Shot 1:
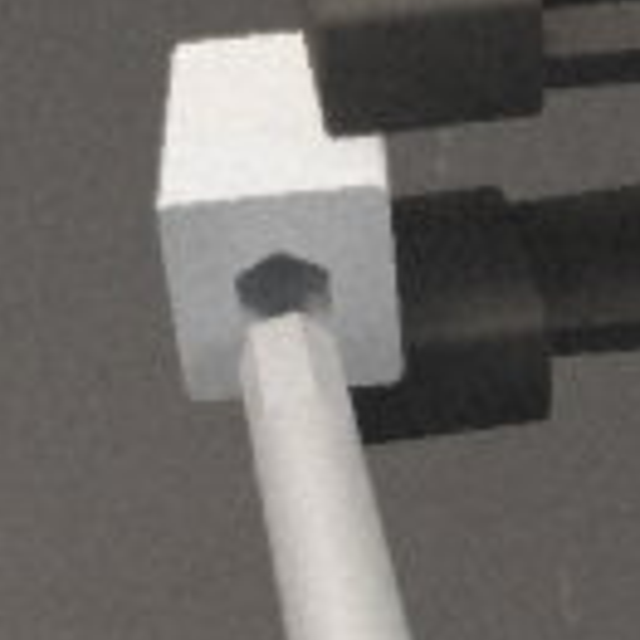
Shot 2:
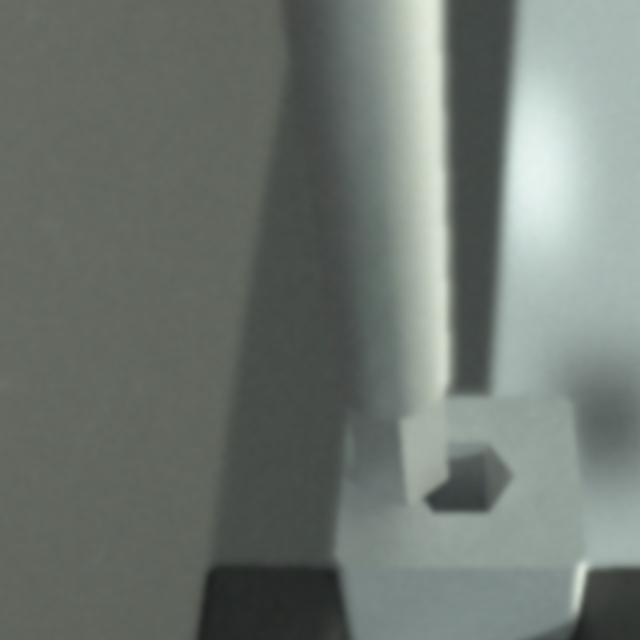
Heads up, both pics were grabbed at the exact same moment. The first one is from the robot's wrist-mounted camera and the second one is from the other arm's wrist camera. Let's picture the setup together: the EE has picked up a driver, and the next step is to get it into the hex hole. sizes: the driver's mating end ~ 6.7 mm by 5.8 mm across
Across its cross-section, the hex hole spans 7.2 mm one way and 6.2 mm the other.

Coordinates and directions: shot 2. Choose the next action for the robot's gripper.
Tilt the driver's tail end 6° away from the camera, pivoting on its tip. Roll it 19° counterclockwise, as seen from its tail end. Move the driver 4.0 mm right. Then slide it straight in.
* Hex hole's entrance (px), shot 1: (283, 296)
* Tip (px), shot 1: (285, 349)
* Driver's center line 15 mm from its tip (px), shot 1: (315, 487)
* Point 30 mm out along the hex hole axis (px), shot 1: (288, 602)
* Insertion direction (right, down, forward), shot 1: [-0.10, -0.72, 0.69]
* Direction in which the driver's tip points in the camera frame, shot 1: [-0.21, -0.71, 0.67]
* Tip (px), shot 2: (400, 468)
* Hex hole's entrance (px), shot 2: (460, 476)
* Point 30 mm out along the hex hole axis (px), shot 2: (460, 68)
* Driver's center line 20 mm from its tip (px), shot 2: (380, 253)
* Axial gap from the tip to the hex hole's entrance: 0.5 mm
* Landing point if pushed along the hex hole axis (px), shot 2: (400, 472)
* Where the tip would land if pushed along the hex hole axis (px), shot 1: (285, 346)
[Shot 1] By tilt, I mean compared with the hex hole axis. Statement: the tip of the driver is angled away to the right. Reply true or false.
false
